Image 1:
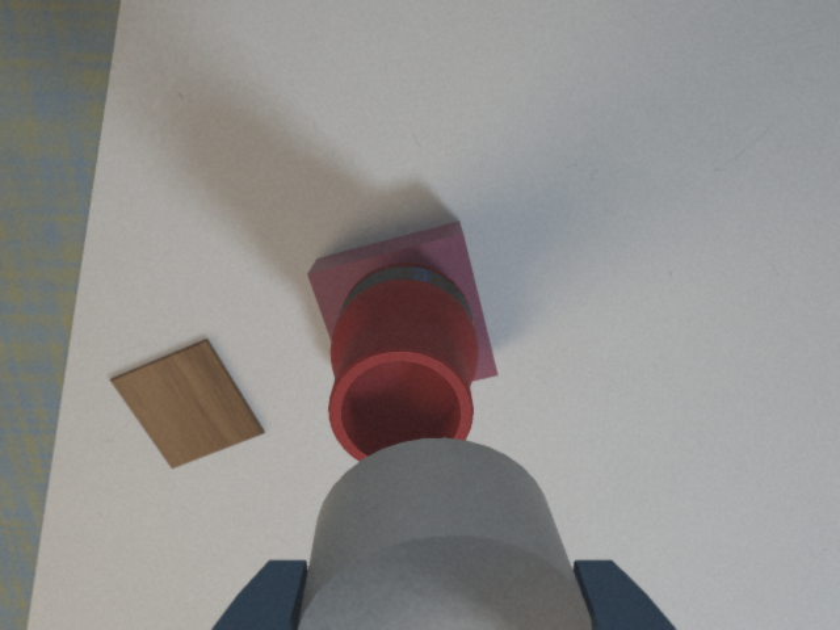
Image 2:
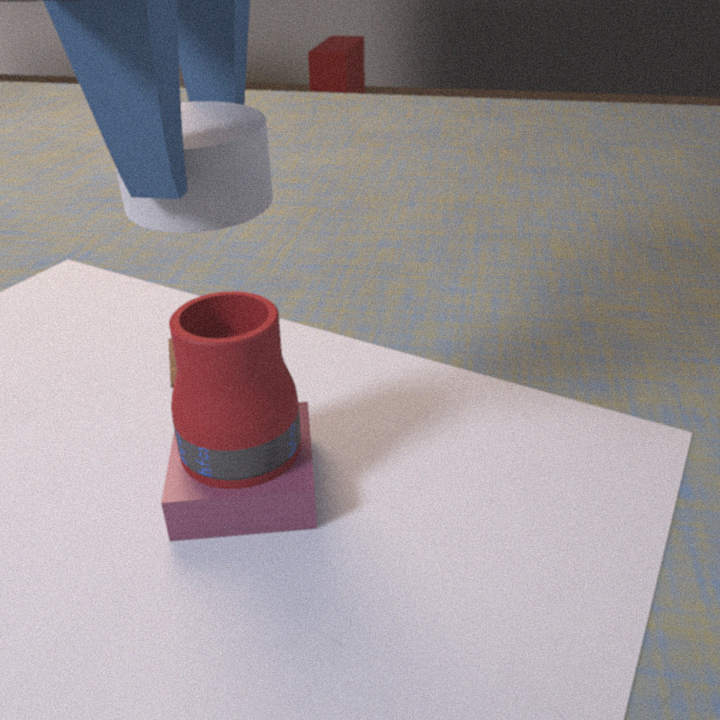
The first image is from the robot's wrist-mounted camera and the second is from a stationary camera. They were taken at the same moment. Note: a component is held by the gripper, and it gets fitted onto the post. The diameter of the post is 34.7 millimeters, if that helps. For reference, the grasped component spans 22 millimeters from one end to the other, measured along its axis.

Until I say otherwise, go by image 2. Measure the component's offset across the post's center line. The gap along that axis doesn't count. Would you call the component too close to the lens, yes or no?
Yes

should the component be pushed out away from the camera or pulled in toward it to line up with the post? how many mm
pushed out away from the camera, 6.5 mm
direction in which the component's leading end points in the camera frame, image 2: [0.01, 0.82, 0.58]
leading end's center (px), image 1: (434, 537)

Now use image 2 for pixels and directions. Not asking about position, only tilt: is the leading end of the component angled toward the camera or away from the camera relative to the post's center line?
away
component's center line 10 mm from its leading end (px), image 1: (438, 584)
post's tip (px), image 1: (400, 414)

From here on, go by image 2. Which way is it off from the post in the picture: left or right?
Left

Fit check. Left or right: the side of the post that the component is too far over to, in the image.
Left
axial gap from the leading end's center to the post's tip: 40.3 mm
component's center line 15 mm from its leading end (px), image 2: (192, 149)
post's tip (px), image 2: (224, 315)
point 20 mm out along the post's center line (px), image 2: (216, 257)
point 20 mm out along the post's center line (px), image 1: (397, 466)
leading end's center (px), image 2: (200, 202)
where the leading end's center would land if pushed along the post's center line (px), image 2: (217, 326)
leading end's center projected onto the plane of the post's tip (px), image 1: (430, 414)

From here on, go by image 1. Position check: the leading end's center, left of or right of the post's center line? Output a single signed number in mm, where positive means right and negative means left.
7.0

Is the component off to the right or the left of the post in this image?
The right
